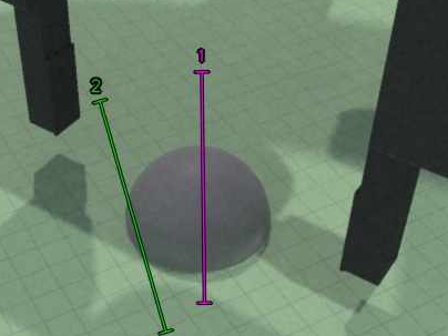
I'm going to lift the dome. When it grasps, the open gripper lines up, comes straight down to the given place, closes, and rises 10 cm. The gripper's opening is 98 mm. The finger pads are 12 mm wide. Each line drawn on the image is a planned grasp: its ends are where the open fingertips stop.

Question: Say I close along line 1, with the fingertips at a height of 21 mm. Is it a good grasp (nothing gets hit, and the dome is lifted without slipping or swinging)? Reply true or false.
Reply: false
